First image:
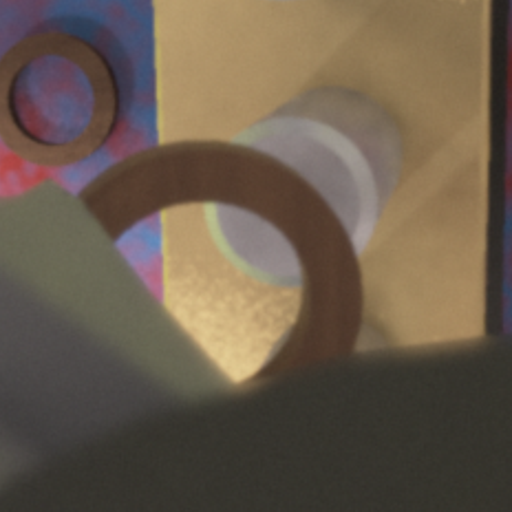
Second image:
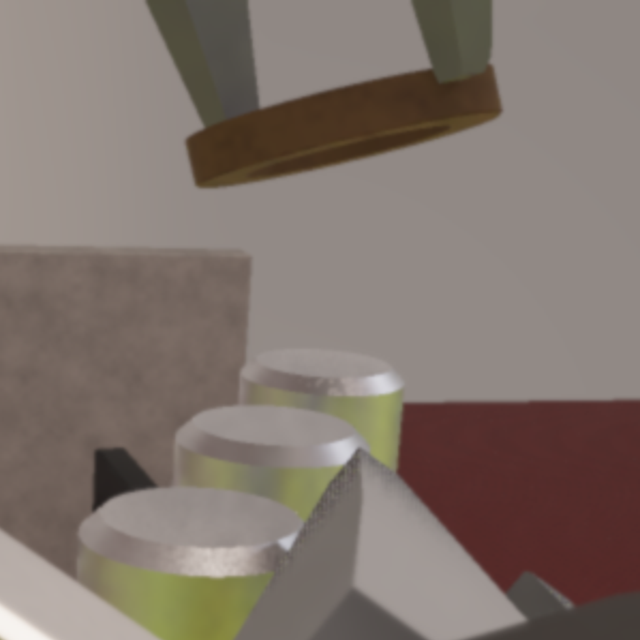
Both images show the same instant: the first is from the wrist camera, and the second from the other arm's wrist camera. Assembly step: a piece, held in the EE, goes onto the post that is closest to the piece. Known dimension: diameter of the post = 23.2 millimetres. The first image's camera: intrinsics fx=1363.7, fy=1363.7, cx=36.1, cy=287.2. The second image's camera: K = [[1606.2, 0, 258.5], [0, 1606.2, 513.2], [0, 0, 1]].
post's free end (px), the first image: (286, 206)
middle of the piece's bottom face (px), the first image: (194, 293)
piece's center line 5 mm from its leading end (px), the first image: (199, 308)
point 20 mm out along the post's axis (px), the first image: (261, 234)
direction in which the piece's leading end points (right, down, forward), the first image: [0.00, -0.32, 0.95]
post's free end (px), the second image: (273, 424)
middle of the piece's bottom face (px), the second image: (348, 152)
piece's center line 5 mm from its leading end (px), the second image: (338, 108)
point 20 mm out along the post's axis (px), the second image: (285, 255)
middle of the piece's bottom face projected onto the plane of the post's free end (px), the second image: (326, 421)
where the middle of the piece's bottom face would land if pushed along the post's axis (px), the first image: (245, 239)
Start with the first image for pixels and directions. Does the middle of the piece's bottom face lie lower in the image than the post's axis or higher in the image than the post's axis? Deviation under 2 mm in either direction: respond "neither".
lower
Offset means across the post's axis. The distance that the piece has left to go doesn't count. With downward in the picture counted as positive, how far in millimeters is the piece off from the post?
+4.9 mm
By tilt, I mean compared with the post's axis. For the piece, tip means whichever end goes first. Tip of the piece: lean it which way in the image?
Right
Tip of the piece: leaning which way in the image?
Left
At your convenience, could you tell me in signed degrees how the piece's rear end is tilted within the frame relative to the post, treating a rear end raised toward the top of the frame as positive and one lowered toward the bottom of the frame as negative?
-5°
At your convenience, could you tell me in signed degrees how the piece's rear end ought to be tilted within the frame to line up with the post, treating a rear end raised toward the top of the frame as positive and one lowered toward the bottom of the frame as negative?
+5°
